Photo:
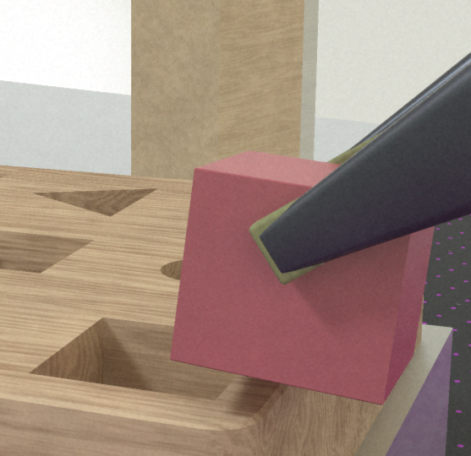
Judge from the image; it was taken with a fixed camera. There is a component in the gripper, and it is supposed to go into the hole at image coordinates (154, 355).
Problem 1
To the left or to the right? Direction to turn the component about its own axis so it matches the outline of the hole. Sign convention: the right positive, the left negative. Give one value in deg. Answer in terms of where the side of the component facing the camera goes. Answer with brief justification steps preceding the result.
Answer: Across its leading end, its midline runs from [199, 338] to [399, 379]
Matched to the hole, that would run from [200, 337] to [398, 380]
So it's rolled about 2° to the right
Final answer: -2
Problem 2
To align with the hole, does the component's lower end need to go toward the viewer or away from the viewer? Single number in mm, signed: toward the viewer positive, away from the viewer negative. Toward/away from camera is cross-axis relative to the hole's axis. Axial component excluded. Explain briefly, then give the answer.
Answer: Leading end at [296, 358], hole at [154, 355]
Gap along the axis ≈ 8.3 mm
Pushed straight in, it lands at [295, 395]
Its miss has a component of 36.2 px toward the viewer
Scale that way ≈ 1.58 px/mm
Offset = 36.2 / 1.58 = 22.9 mm
Final answer: -22.9
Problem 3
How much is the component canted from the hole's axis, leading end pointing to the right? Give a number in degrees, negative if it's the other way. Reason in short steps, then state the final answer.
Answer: Leading end at [296, 358]
30 mm back along its center line: [317, 219]
If it were straight, that would be at [301, 220]
The difference has a component of 16.8 px to the right
At about 4.94 px/mm, that's 16.8 / 4.94 = 3.4 mm
Its top leans asin(3.4 / 30) = 7° that way, so its leading end points to the left
Final answer: -7
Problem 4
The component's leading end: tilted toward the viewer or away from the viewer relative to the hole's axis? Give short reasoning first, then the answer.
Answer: If it were straight, the component would be seen about 70° from end-on
It's seen about 75° from end-on
Its top leans 75 - 70 = 5° away from the viewer, so its leading end points toward the viewer
Final answer: Toward
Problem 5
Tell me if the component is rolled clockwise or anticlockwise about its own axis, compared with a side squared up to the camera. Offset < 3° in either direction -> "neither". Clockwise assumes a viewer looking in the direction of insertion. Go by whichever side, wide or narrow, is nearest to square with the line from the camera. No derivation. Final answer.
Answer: Clockwise
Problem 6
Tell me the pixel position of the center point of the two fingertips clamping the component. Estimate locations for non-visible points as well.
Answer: [297, 223]
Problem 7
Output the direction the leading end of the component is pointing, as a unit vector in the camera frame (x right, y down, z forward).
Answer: [-0.11, 0.98, 0.19]
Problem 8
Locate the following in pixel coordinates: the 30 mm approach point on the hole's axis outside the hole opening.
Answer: [154, 229]
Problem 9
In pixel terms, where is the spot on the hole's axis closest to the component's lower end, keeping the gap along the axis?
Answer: [154, 320]
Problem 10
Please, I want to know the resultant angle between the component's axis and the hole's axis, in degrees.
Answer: 8
